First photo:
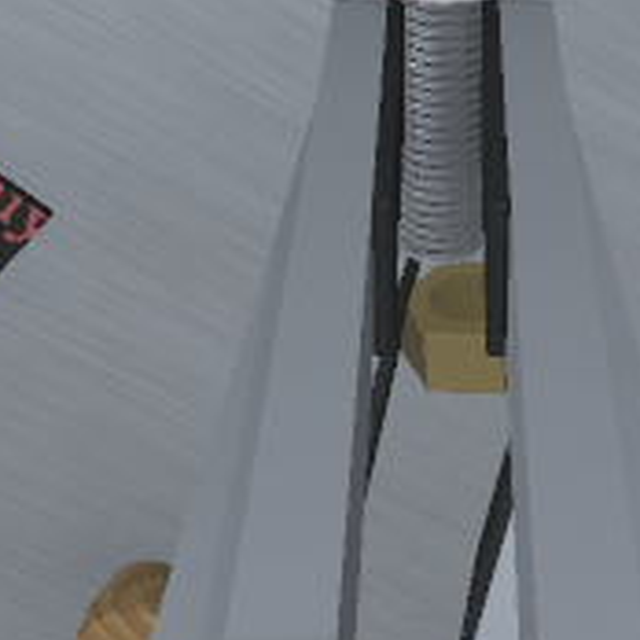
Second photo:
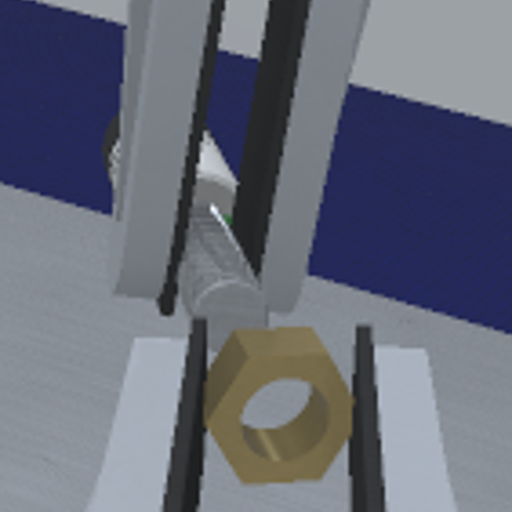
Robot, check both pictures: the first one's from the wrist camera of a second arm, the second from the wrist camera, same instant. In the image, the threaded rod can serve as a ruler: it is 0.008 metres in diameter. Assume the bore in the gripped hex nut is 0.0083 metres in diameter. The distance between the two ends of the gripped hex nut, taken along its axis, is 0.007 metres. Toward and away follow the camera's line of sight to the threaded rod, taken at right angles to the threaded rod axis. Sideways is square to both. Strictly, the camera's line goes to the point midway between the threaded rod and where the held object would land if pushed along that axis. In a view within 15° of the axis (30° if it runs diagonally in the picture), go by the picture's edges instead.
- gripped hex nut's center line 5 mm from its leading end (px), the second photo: (280, 411)
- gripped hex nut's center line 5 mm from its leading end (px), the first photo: (472, 338)
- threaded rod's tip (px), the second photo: (231, 318)

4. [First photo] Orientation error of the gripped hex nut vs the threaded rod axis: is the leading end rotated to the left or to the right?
left

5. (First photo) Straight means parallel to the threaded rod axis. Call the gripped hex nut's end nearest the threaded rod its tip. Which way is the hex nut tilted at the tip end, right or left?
Left
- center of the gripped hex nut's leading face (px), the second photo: (268, 389)
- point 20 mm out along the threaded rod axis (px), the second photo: (265, 398)
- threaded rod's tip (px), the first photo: (441, 244)
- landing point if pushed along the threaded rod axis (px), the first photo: (471, 223)
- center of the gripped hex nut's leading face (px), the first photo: (470, 296)

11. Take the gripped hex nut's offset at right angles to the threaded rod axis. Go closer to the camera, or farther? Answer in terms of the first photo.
Closer.
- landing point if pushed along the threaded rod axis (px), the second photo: (254, 356)
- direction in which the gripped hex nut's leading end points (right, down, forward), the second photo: [-0.27, -0.43, 0.86]

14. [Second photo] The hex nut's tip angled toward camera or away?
toward
